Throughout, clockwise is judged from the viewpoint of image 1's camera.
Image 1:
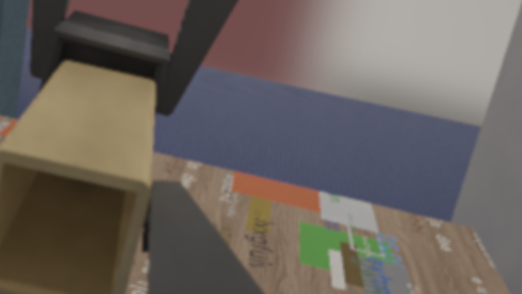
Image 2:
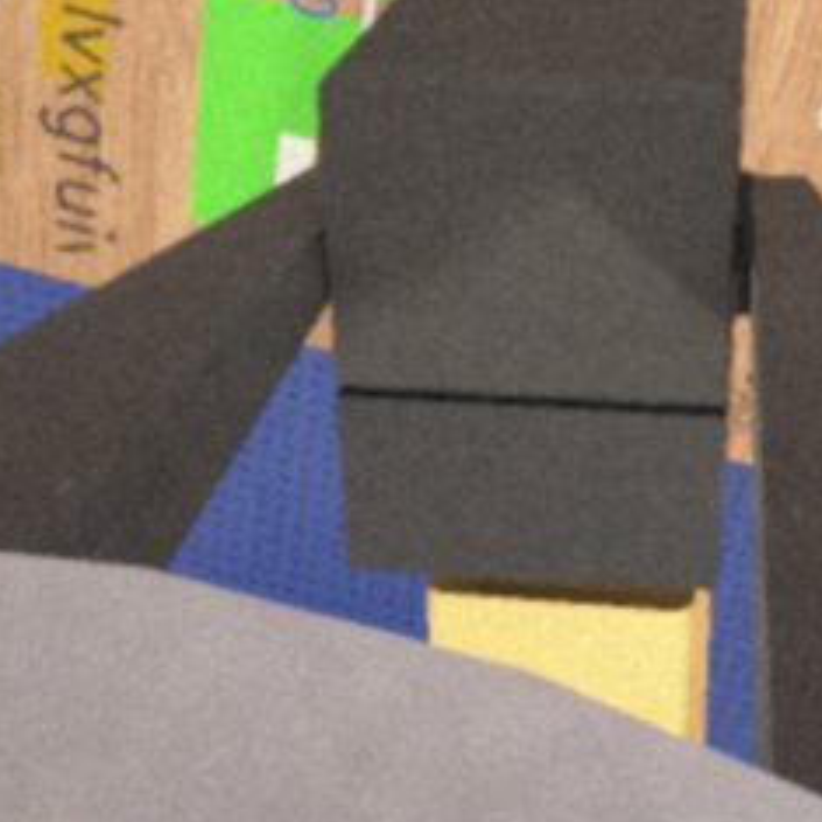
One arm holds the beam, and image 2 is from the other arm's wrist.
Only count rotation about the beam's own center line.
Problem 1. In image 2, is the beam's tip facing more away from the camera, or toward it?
toward
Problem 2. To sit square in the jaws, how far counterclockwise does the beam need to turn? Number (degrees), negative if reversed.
11
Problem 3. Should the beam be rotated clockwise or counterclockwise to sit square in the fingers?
counterclockwise
